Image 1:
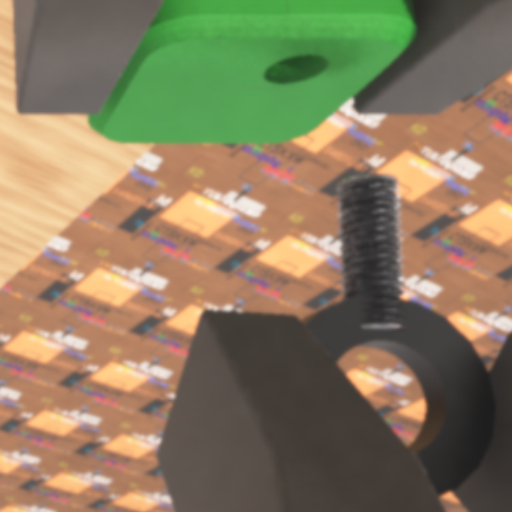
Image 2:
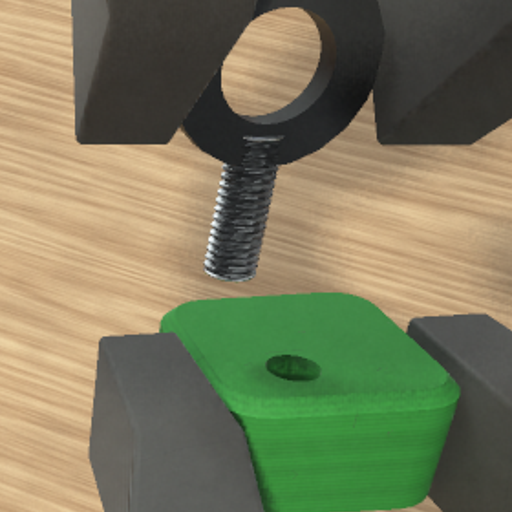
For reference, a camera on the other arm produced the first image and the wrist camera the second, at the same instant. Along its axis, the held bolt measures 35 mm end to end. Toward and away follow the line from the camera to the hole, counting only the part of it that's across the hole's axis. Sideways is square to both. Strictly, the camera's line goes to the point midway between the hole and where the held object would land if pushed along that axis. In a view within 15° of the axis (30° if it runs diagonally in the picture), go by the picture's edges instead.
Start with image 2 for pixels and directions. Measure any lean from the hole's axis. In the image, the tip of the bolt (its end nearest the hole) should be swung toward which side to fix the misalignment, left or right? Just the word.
right
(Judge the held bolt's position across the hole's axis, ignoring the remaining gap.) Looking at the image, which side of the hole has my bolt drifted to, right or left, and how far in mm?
Left, 8.9 mm
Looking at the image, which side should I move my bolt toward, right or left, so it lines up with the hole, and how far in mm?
Right, 8.9 mm
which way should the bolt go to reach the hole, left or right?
right
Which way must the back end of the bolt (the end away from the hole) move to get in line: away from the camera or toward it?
Toward it
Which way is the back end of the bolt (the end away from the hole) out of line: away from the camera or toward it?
Away from the camera
